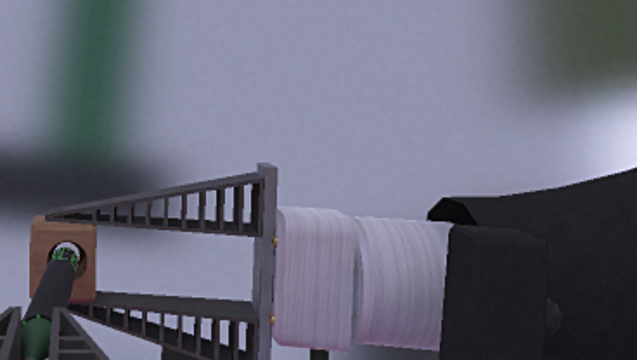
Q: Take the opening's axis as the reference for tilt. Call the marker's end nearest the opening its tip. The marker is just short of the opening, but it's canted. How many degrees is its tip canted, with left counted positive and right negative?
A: -3.3°
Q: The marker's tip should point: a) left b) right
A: a
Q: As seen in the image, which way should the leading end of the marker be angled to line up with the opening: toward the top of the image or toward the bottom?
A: top
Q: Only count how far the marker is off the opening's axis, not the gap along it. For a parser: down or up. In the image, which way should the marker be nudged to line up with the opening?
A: down
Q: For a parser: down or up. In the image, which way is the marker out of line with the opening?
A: up
